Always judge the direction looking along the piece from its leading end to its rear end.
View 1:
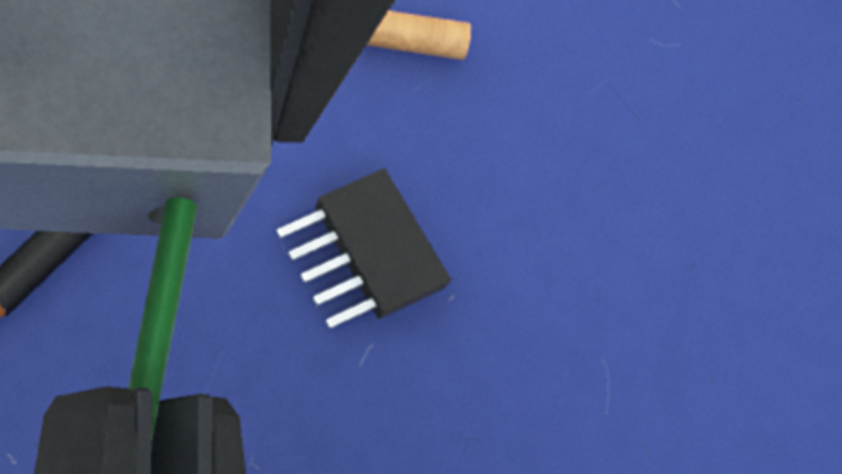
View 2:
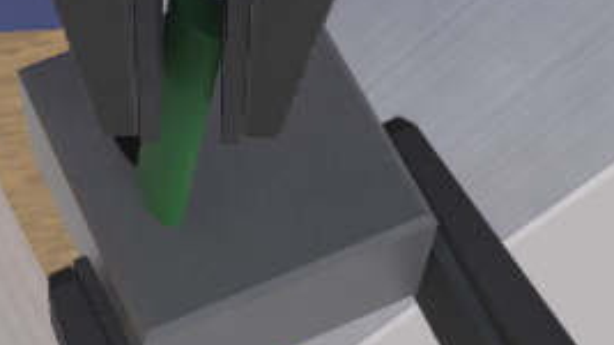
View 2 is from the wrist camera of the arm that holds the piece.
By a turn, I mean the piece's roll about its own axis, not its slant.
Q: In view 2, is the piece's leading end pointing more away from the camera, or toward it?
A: Away
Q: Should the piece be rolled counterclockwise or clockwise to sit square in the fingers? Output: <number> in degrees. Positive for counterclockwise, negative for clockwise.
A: 26
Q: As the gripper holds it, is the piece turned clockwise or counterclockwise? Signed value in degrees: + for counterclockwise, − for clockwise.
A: -26
